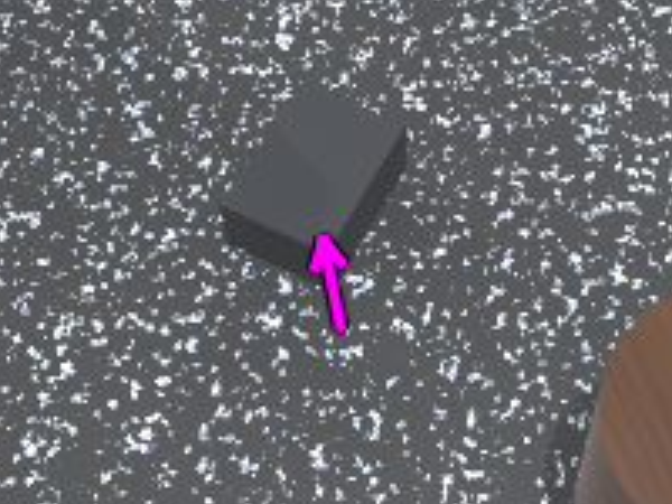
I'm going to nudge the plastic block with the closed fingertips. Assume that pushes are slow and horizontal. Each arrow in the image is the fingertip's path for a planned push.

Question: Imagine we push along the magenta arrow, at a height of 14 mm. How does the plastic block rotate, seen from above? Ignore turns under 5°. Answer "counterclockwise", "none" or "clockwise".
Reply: none
